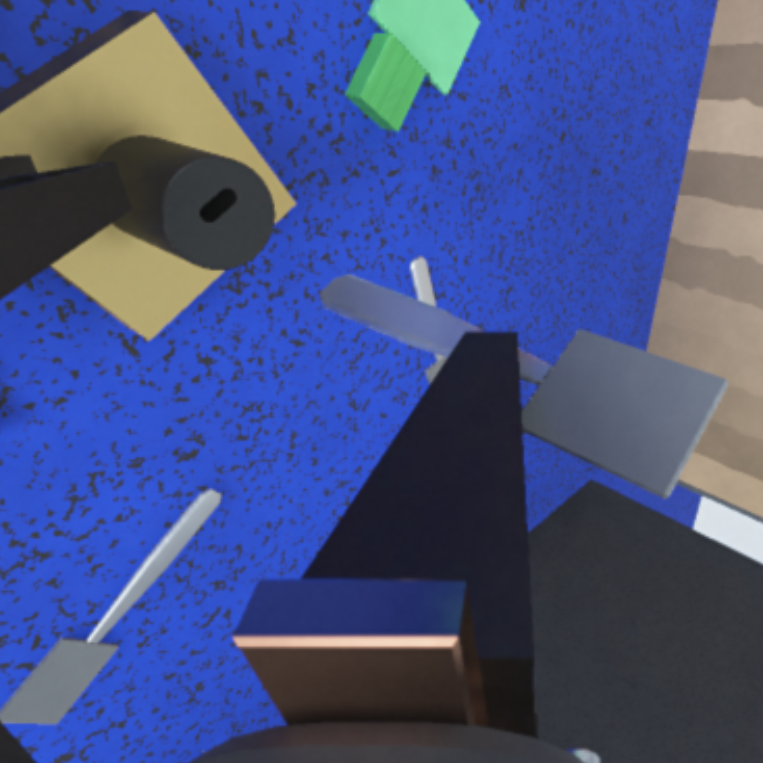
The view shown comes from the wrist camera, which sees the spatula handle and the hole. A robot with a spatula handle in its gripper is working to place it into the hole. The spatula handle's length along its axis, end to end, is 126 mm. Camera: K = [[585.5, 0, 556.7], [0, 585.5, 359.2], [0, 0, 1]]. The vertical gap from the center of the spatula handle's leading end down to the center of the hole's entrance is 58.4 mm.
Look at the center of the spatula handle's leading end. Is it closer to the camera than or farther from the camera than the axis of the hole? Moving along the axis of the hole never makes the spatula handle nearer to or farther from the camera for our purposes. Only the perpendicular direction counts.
Farther

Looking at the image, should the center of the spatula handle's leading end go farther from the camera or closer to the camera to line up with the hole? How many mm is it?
8.0 mm closer

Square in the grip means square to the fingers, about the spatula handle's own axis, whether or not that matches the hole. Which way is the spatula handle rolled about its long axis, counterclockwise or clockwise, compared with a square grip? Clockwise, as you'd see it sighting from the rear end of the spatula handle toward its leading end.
Counterclockwise

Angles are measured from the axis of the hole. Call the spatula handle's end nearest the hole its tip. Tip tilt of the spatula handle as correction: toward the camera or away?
As correction, the tip should be tilted 1.8° toward the camera.

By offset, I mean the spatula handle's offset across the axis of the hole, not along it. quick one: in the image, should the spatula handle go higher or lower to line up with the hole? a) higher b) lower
a

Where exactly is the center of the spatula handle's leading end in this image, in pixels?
(330, 288)

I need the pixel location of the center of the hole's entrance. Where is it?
(218, 205)

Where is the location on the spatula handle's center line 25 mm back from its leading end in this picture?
(382, 309)

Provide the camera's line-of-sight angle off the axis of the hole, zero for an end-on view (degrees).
29.8

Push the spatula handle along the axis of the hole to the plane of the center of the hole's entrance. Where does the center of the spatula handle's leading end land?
(227, 245)

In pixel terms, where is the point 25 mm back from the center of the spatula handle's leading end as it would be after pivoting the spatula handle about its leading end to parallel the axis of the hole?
(384, 310)
